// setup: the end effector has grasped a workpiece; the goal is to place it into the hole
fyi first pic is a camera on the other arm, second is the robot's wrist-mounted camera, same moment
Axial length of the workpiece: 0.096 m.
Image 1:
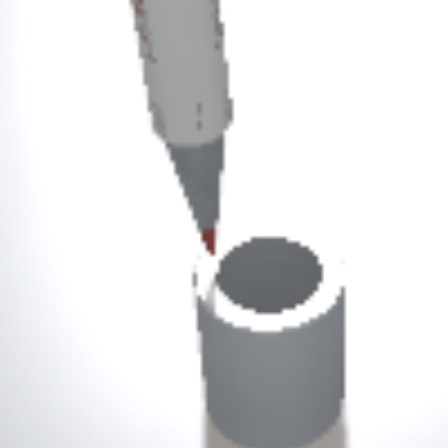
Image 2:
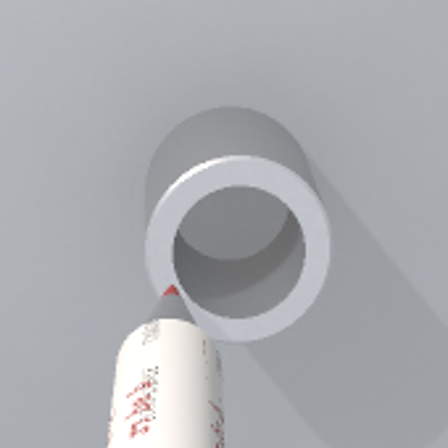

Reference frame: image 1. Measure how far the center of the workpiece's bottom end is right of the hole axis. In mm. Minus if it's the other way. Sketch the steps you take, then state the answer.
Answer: Leading end at (211, 252), hole at (269, 274)
Gap along the axis ≈ 2.3 mm
Pushed straight in, it lands at (212, 264)
Its miss has a component of 56.4 px left
Scale that way ≈ 7.08 px/mm
Offset = 56.4 / 7.08 = 8.0 mm
So: -8.0

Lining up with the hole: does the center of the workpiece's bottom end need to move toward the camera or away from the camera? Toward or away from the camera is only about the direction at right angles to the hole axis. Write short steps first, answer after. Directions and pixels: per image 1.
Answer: Image 1: leading end at (211, 252), hole at (269, 274)
Image 2: leading end at (172, 289), hole at (239, 253)
Let g be the gap along the axis, d the offset away from image 1's camera, and s the offset to the right in image 1
s ≈ -8.0 mm
In image 1 it looks 3.3 mm out along the axis: 0.69 g + 0.72 d + 0.02 s = 3.3
In image 2 it looks 2.5 mm out along the axis: 0.27 g - 0.82 d - 0.5 s = 2.5
Solving: g = 2.3 mm, d = 2.6 mm
So: Toward

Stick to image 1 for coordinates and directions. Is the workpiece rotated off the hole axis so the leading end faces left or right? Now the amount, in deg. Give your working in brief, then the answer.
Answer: Leading end at (211, 252)
30 mm back along its center line: (187, 88)
If it were straight, that would be at (197, 86)
The difference has a component of 9.3 px left
At about 7.92 px/mm, that's 9.3 / 7.92 = 1.2 mm
Its rear end leans asin(1.2 / 30) = 2° that way, so its leading end points right
So: 2 deg right
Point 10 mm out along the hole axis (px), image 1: (267, 223)
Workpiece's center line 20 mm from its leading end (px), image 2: (169, 352)
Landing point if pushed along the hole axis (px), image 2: (171, 283)
